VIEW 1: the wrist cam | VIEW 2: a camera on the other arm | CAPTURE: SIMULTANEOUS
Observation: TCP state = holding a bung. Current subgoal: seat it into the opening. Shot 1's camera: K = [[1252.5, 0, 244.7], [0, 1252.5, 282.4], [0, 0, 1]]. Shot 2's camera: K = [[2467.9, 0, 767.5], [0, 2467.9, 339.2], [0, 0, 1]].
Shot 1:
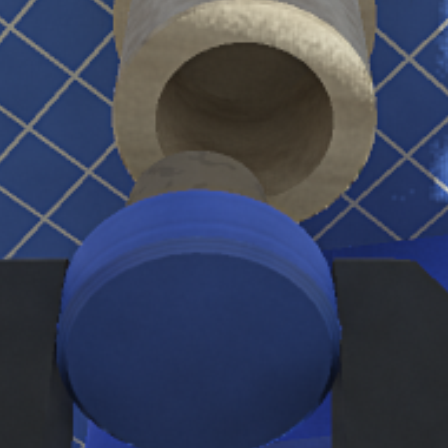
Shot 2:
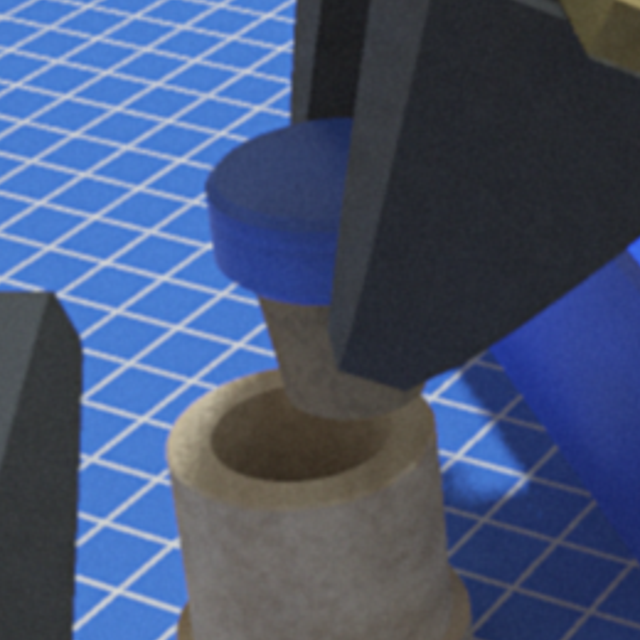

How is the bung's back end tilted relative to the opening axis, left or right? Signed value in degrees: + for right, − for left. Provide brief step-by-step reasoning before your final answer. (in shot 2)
Leading end at [357, 383]
20 mm back along its center line: [339, 210]
If it were straight, that would be at [339, 214]
The difference has a component of 0.0 px right
At about 10.13 px/mm, that's 0.0 / 10.13 = 0.0 mm
Its back end leans asin(0.0 / 20) = 0° that way
Answer: 0

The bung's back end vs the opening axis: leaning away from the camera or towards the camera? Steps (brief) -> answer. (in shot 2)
If it were straight, the bung would be seen about 58° from end-on
It's seen about 60° from end-on
Its back end leans 60 - 58 = 2° away from the camera, so its leading end points towards the camera
Answer: away

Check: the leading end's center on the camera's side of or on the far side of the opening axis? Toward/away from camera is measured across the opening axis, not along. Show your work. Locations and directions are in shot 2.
Shot 2: leading end at [357, 383], opening at [302, 431]
Shot 1: leading end at [197, 211], opening at [244, 124]
Let g be the gap along the axis, d the offset away from shot 2's camera, and s the offset to the right in shot 2
s ≈ 6.2 mm
In shot 2 it looks 4.3 mm out along the axis: 0.84 g + 0.54 d - 0.01 s = 4.3
In shot 1 it looks -4.9 mm across the axis (right is positive): 1.0 d - 0.07 s = -4.9
Solving: g = 8.1 mm, d = -4.5 mm
Answer: camera's side

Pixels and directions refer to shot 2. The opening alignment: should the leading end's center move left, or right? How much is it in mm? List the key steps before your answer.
Leading end at [357, 383], opening at [302, 431]
Gap along the axis ≈ 8.0 mm
Pushed straight in, it lands at [363, 447]
Its miss has a component of 59.5 px right
Scale that way ≈ 9.55 px/mm
Offset = 59.5 / 9.55 = 6.2 mm
Answer: 6.2 mm left

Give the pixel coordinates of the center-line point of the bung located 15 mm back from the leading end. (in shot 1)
[198, 295]

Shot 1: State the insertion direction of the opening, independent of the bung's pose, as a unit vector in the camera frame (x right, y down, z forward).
[0.00, -0.58, 0.81]

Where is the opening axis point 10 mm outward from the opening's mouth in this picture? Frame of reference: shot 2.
[292, 351]

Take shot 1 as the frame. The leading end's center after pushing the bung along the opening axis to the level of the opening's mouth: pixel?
[199, 171]

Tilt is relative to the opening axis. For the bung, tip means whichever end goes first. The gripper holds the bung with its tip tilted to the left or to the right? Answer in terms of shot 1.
The tip is tilted to the left.

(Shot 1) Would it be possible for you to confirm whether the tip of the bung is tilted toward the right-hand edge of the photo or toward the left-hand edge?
It is tilted toward the left-hand edge.
